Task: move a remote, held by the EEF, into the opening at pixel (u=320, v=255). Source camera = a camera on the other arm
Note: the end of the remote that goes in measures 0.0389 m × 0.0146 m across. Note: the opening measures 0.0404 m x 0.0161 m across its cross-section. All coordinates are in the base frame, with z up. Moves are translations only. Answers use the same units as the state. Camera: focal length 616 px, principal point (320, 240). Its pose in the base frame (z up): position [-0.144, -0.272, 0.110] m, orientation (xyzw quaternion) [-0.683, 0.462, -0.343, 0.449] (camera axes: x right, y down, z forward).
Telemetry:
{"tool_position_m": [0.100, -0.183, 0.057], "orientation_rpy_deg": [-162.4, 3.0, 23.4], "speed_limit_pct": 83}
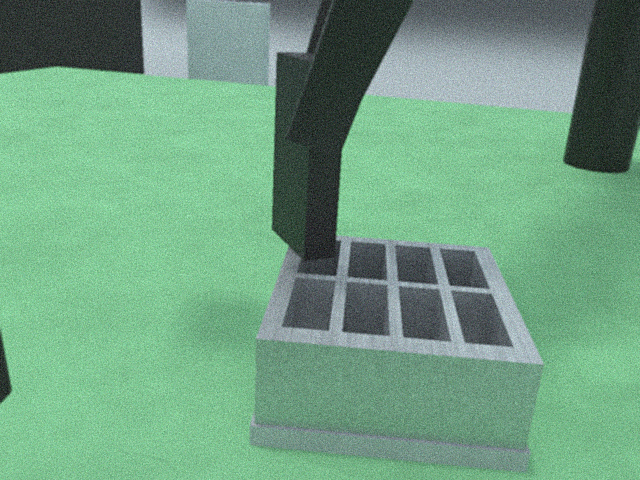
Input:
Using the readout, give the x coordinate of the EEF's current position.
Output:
0.100 m
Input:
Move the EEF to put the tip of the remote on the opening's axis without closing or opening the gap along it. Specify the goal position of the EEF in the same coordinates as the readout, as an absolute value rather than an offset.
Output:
[0.091, -0.195, 0.057]
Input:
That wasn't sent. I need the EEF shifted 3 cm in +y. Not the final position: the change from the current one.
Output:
[0.000, 0.030, 0.000]
